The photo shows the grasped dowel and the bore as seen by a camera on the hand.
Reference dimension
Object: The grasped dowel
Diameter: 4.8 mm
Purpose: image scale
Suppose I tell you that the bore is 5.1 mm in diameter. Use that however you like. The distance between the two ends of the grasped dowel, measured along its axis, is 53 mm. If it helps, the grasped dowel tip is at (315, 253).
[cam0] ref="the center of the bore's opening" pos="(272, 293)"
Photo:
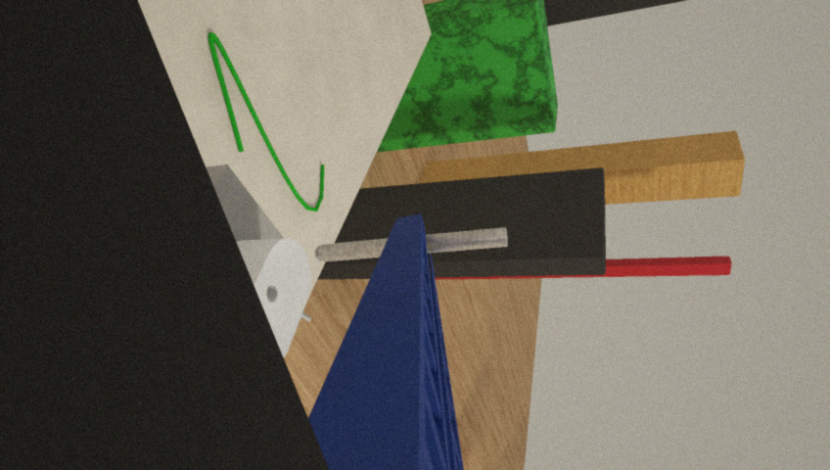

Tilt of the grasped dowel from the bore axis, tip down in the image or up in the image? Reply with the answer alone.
down
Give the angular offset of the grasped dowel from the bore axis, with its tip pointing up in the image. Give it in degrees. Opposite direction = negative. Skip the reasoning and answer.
-3
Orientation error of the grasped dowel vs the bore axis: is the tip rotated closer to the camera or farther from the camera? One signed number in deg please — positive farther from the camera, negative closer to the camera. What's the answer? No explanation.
-5
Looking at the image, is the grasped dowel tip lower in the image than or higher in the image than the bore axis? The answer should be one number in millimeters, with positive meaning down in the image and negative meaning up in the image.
-11.0
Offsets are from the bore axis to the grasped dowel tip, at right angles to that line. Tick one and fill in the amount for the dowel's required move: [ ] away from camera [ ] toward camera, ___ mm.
Away from camera, 2.7 mm
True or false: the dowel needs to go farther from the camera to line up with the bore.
True
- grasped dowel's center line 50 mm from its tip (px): (494, 238)
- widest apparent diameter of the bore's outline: 17 px
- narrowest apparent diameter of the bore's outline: 11 px
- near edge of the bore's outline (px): (267, 293)
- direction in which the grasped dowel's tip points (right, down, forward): [-0.96, 0.09, 0.27]
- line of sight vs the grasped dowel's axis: 63°
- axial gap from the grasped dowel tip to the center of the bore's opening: 16.6 mm
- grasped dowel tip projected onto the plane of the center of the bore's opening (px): (266, 255)
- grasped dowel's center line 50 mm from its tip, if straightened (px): (491, 247)
